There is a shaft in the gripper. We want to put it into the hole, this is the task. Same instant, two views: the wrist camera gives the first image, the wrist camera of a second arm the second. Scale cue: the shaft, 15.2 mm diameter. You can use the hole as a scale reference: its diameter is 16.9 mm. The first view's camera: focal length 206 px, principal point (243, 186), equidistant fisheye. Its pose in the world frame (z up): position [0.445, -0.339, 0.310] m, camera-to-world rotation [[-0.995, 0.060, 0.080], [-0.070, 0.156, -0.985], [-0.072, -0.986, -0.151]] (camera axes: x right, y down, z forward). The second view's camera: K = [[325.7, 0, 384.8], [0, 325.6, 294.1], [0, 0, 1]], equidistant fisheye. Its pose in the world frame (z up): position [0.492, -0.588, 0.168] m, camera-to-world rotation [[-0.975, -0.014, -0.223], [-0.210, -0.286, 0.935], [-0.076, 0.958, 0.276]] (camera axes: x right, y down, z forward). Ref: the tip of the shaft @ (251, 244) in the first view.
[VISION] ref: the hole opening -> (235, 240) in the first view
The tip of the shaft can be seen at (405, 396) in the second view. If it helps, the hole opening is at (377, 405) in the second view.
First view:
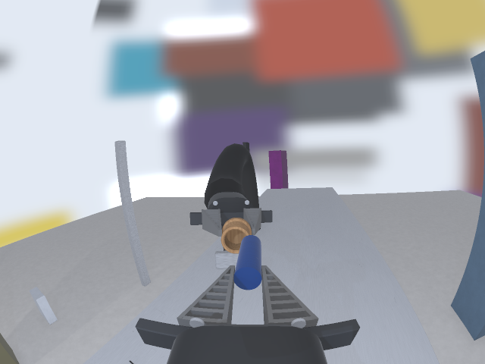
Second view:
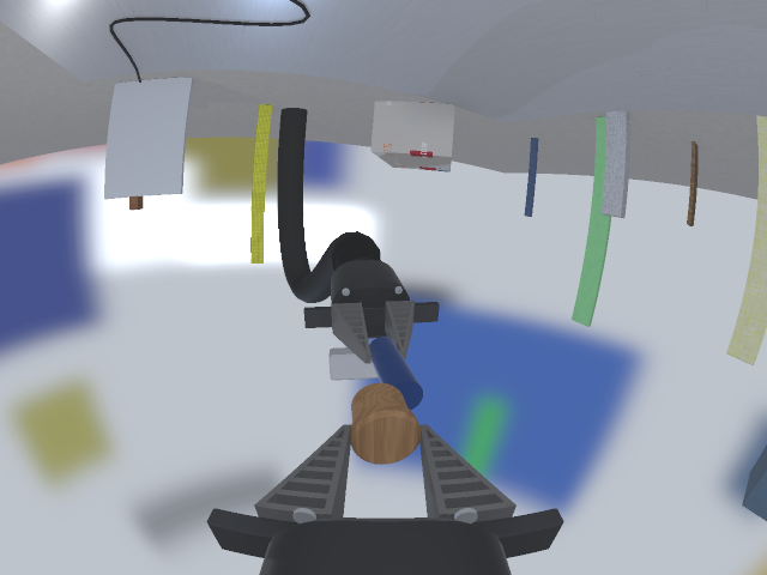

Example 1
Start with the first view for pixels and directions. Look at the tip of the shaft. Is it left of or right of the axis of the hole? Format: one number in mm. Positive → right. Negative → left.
11.8
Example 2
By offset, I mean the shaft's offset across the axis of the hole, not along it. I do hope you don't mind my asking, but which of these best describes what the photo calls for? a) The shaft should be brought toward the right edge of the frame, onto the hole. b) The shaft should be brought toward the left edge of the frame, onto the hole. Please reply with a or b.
b
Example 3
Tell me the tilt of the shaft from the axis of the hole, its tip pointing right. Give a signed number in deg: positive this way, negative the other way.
3
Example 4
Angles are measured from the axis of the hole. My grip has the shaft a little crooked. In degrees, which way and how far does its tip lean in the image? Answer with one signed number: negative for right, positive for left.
-3°
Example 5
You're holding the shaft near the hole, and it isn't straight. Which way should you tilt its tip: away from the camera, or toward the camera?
away
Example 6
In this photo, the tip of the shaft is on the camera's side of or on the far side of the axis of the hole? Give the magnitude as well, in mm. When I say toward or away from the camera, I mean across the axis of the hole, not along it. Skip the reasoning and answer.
far side, 2.3 mm
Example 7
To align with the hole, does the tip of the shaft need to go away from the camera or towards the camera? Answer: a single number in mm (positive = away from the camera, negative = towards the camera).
-2.3
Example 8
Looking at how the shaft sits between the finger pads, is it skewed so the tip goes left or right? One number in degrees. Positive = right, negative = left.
3
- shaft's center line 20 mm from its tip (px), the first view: (249, 256)
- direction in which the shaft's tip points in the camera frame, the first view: [0.07, -0.13, 0.99]
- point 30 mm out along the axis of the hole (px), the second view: (369, 373)
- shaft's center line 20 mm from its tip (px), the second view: (394, 374)
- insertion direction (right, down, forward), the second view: [0.15, 0.23, -0.96]
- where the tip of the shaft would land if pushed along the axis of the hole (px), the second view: (406, 397)
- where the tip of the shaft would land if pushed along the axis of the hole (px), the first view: (251, 244)
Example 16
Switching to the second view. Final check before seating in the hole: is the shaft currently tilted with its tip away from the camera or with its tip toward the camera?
It is tilted with its tip 3° away from the camera.
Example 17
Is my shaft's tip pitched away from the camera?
Yes.
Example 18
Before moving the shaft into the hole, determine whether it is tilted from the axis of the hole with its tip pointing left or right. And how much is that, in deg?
right, 3°
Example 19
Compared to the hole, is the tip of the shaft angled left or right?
Right.
